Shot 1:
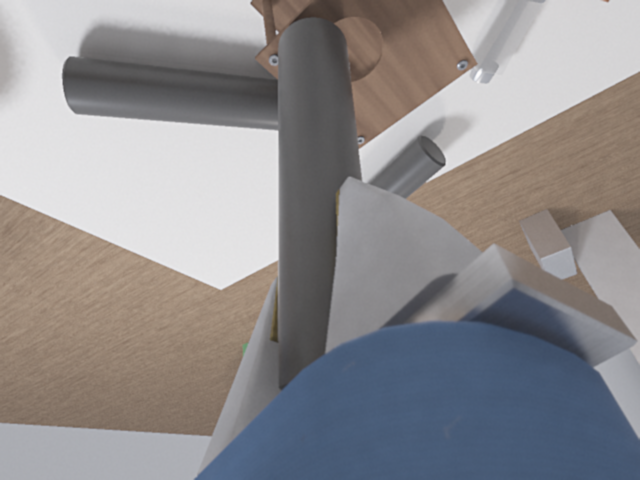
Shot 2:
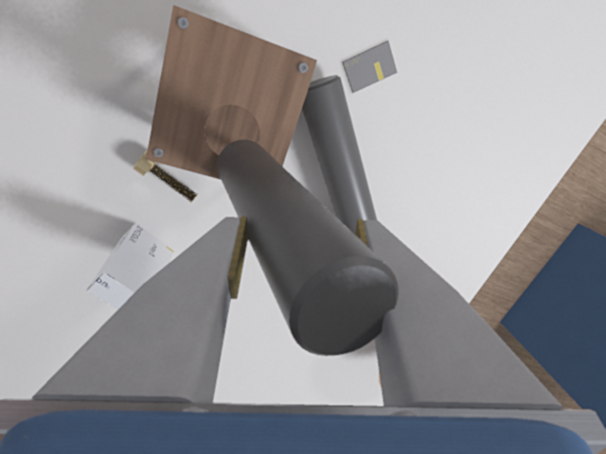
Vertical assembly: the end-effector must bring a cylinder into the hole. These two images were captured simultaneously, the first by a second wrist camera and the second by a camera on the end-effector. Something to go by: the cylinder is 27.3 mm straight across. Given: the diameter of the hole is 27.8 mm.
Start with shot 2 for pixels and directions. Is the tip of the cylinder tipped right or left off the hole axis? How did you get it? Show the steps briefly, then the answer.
Tip at [243, 165]
50 mm back along its center line: [266, 197]
If it were straight, that would be at [242, 199]
The difference has a component of 23.9 px right
At about 2.51 px/mm, that's 23.9 / 2.51 = 9.5 mm
Its rear end leans asin(9.5 / 50) = 11° that way, so its tip points left
Answer: left
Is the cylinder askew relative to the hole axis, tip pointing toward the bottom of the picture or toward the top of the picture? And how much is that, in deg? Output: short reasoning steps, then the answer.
Tip at [243, 165]
50 mm back along its center line: [266, 197]
If it were straight, that would be at [242, 199]
The difference has a component of 0.1 px toward the top of the picture
At about 2.34 px/mm, that's 0.1 / 2.34 = 0.0 mm
Its rear end leans asin(0.0 / 50) = 0° that way
Answer: 0°
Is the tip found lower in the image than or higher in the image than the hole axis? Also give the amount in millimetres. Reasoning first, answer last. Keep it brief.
Tip at [243, 165], hole at [232, 133]
Gap along the axis ≈ 2.5 mm
Pushed straight in, it lands at [243, 163]
Its miss has a component of 30.9 px toward the bottom of the picture
Scale that way ≈ 1.93 px/mm
Offset = 30.9 / 1.93 = 16.0 mm
Answer: lower, 16.0 mm
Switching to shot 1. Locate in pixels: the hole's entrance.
[350, 52]
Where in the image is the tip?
[312, 47]
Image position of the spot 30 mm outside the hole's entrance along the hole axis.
[365, 95]
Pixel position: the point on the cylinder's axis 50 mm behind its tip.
[318, 148]
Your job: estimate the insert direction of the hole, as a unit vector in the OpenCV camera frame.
[-0.14, -0.81, 0.57]
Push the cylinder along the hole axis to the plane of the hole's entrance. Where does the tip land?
[311, 44]
